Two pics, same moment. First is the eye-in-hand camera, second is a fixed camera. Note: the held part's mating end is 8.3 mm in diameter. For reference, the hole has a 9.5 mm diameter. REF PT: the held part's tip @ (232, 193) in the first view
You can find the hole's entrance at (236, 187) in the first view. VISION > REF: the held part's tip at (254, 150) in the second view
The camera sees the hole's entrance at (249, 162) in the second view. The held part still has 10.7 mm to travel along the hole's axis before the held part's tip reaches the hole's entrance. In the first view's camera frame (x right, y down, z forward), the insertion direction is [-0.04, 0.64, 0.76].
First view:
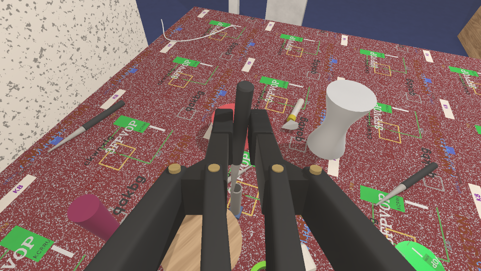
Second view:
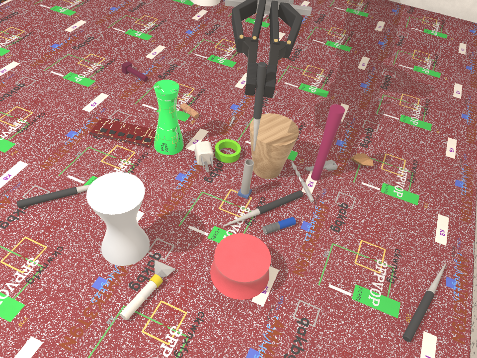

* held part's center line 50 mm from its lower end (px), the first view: (235, 163)
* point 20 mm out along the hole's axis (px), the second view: (251, 150)
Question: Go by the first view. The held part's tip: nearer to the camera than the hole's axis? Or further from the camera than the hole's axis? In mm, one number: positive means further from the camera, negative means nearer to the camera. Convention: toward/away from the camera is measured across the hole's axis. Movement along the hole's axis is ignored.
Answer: -10.9
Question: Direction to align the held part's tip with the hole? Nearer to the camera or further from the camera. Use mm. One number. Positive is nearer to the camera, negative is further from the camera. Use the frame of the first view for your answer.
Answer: -10.9
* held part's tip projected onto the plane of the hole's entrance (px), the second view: (253, 156)
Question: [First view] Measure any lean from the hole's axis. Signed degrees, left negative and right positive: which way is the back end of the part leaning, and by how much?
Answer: +3°
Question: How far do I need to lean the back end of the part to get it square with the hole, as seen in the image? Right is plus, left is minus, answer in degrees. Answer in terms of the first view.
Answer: -3°
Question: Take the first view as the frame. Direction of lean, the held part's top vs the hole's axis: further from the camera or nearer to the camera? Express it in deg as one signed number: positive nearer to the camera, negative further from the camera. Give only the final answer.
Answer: 0
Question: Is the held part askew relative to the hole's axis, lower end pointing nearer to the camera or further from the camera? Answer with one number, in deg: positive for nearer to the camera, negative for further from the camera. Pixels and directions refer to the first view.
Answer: 0
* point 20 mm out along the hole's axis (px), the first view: (236, 177)
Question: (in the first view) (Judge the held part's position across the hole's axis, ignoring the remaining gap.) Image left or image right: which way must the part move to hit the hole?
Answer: Image right
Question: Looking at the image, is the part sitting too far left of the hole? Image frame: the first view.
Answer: Yes
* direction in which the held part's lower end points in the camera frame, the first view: [-0.08, 0.64, 0.76]
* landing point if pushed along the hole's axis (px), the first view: (232, 198)
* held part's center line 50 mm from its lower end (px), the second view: (257, 119)
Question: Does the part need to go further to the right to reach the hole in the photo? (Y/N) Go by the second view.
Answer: N
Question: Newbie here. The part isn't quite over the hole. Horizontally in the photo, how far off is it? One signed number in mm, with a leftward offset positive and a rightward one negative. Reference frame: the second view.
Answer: -3.7 mm
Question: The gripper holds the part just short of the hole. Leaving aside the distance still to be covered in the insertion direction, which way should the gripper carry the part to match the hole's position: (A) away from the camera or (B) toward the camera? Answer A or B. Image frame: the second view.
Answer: B
